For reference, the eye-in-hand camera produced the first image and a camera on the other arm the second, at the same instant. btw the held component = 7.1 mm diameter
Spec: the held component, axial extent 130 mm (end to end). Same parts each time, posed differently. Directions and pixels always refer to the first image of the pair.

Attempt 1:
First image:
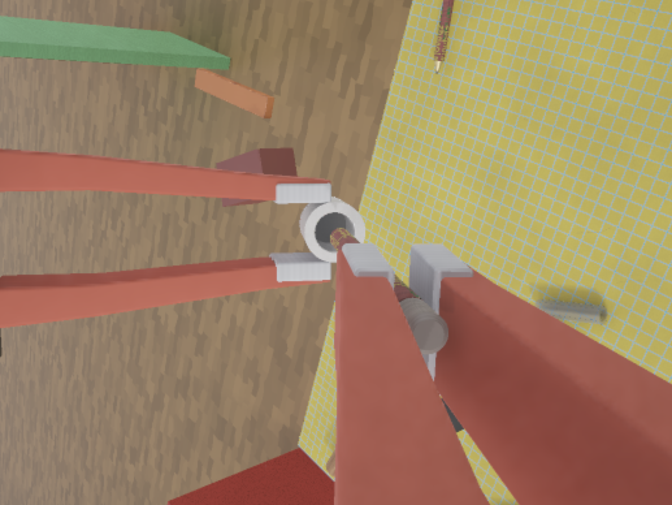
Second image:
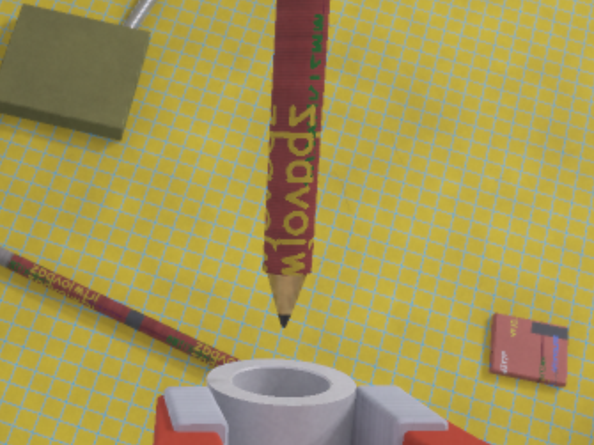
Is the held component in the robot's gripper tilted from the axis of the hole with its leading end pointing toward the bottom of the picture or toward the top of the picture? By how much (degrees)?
0.0 degrees

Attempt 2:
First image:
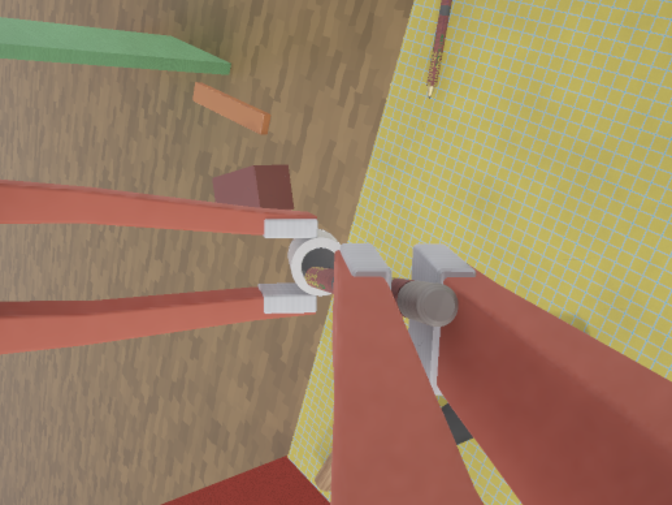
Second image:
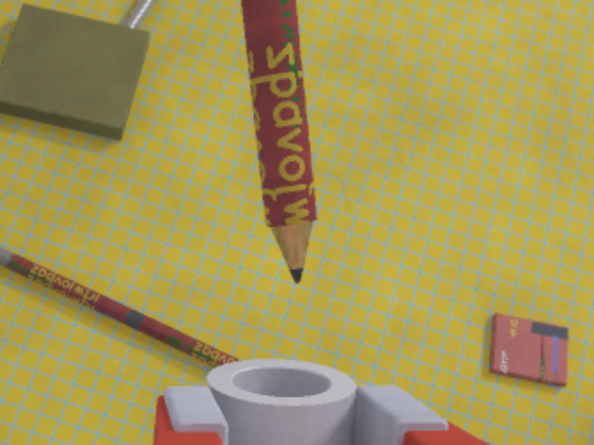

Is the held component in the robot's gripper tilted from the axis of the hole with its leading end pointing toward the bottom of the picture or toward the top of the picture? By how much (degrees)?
Down, 8.4 degrees

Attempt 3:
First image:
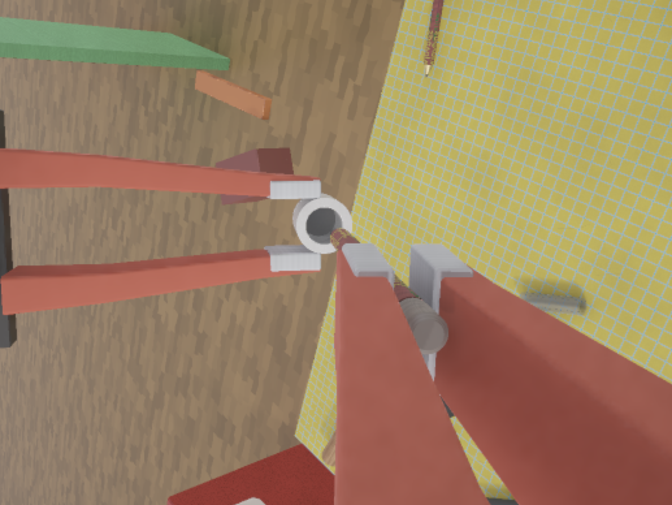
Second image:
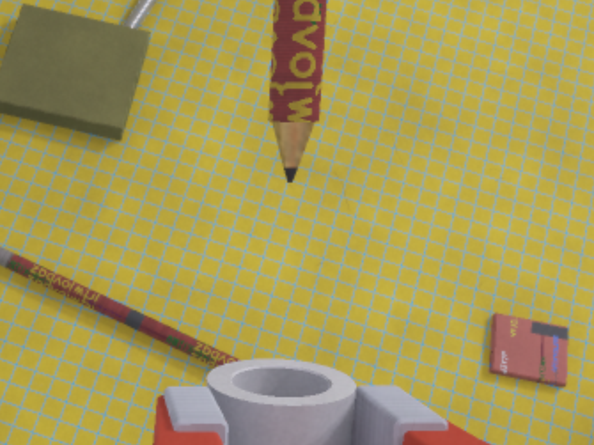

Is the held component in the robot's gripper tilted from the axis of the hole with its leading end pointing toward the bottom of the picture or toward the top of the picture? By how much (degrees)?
0.0 degrees
